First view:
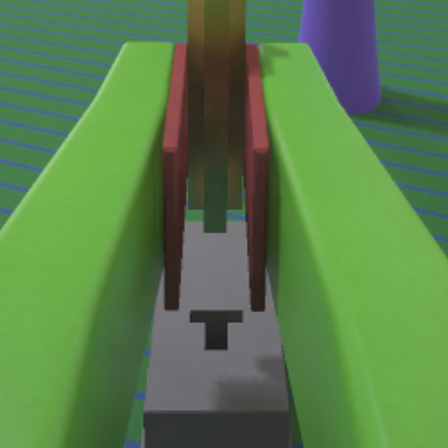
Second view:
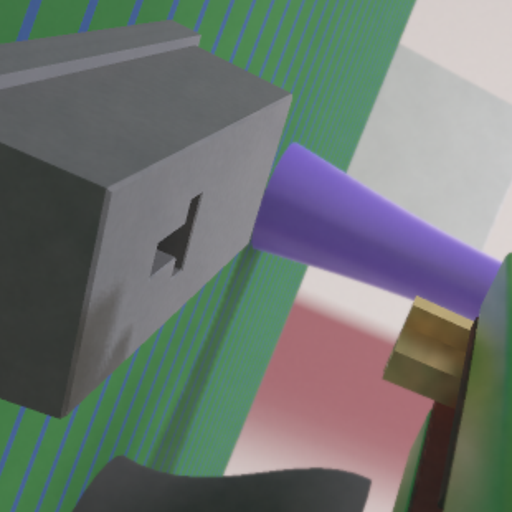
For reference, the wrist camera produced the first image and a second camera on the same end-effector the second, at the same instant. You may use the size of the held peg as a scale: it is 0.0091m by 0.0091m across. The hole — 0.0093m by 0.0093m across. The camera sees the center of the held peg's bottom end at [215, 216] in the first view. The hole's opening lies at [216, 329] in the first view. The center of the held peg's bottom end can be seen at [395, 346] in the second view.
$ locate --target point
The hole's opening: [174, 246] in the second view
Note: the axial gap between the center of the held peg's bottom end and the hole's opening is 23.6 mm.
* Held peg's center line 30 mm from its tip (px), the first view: [216, 46]
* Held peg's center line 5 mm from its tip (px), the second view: [438, 364]
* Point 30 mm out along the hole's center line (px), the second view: [451, 363]
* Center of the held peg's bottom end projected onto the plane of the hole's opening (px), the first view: [215, 335]

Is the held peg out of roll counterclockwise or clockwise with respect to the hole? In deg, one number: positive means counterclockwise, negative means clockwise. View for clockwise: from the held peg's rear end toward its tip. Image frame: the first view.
0

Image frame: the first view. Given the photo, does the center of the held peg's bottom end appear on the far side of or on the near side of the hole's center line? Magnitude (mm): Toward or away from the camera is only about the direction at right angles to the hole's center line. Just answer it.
Near side, 1.6 mm

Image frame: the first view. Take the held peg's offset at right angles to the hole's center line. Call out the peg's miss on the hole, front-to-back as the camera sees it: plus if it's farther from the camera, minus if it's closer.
-1.6 mm
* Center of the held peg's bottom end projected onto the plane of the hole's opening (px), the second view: [167, 250]
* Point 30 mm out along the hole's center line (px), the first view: [215, 176]
